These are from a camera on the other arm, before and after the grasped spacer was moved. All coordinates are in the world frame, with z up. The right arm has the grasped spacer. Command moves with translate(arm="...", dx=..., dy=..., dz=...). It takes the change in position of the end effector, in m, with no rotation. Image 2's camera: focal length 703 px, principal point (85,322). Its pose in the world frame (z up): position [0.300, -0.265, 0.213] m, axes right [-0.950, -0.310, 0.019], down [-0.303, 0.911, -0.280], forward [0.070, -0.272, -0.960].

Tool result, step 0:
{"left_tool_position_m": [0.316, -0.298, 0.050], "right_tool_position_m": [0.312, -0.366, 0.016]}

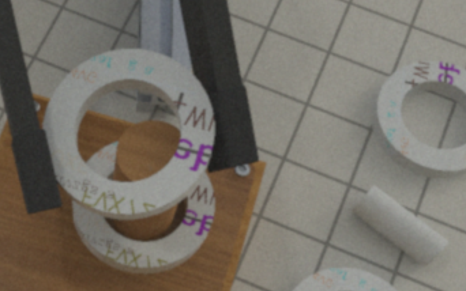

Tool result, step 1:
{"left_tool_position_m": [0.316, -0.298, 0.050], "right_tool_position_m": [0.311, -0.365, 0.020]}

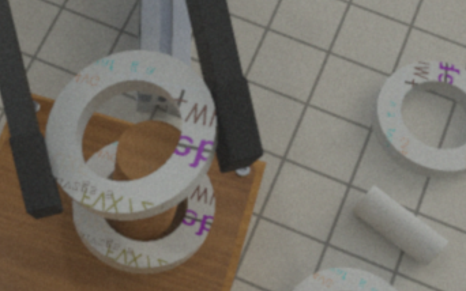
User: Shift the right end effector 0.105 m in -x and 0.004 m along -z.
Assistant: translate(arm="right", dx=-0.105, dy=0.000, dz=-0.004)
